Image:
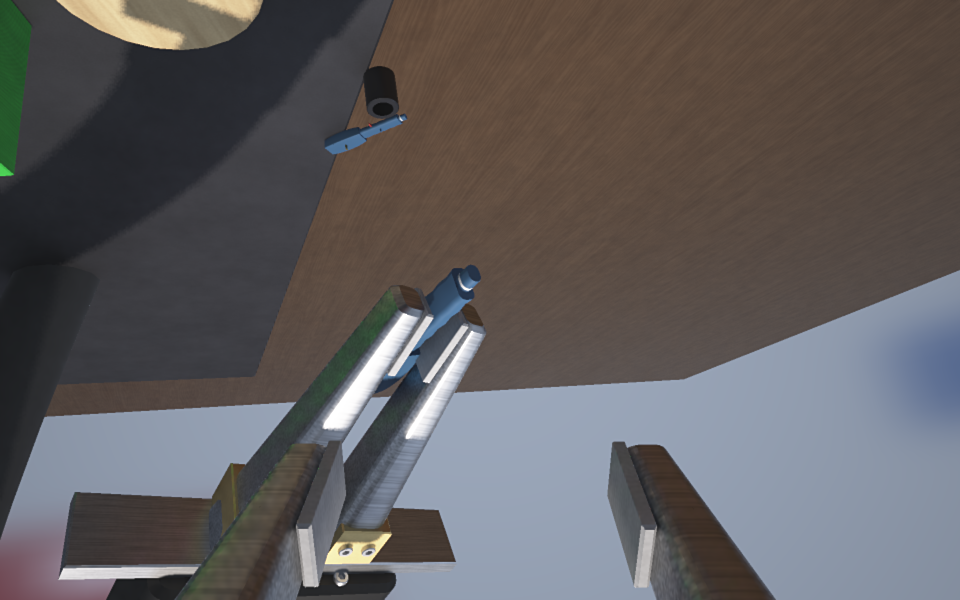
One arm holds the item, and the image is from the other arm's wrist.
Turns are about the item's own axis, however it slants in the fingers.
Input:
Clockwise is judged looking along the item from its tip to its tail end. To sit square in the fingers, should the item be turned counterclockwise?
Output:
no

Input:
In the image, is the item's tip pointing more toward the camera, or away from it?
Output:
toward

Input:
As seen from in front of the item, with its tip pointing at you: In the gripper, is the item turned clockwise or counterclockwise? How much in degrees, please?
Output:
counterclockwise, 15°
